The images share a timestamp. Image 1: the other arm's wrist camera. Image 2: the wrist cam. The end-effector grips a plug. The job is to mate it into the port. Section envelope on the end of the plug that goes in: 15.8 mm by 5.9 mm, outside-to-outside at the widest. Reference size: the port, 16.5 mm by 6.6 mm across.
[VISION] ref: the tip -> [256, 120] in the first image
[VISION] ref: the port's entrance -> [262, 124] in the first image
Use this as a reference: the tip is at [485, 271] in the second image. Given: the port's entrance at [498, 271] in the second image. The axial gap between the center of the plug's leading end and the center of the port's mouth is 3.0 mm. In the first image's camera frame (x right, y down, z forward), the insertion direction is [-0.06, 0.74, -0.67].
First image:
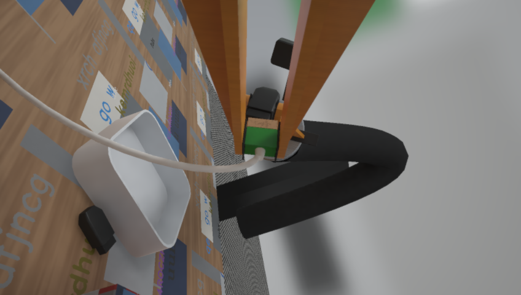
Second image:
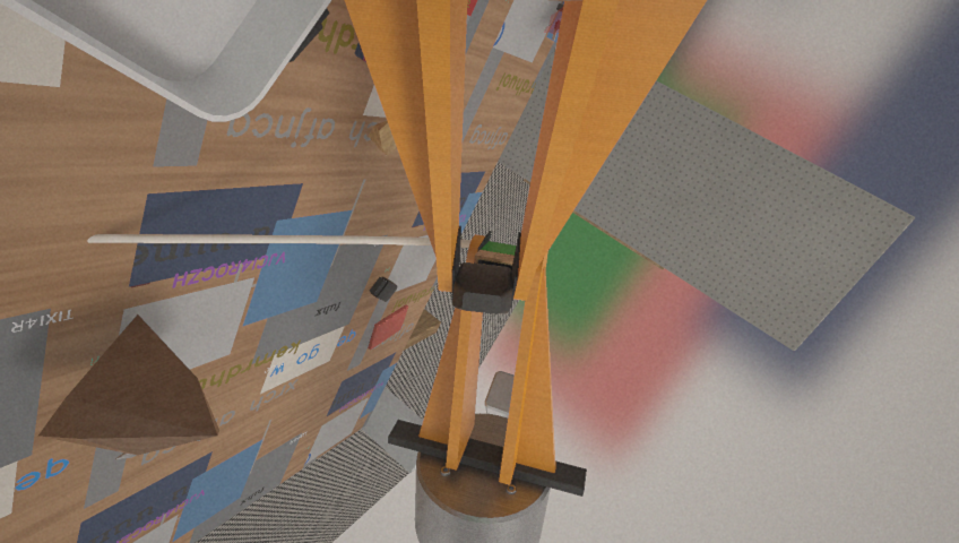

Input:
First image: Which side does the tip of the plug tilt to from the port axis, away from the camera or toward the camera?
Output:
toward
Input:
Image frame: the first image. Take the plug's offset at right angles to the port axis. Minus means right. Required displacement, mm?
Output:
-4.4 mm
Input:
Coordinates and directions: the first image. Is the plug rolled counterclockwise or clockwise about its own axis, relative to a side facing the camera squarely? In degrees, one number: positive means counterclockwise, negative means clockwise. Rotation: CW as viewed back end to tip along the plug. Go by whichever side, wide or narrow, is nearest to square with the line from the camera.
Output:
-13
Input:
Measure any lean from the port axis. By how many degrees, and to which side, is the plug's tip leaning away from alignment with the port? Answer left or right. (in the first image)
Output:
12 degrees, left
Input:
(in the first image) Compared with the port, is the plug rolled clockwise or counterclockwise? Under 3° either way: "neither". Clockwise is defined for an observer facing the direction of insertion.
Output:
neither
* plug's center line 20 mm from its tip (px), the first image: [263, 103]
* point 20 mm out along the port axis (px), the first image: [264, 105]
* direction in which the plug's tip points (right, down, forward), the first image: [-0.27, 0.69, -0.68]
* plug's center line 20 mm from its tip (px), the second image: [483, 288]
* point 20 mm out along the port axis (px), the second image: [485, 287]
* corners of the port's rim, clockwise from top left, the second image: [478, 259], [520, 266], [518, 282], [476, 275]
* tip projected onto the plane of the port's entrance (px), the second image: [487, 269]
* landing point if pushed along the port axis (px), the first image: [256, 123]
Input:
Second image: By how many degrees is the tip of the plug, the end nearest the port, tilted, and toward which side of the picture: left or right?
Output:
12° to the left
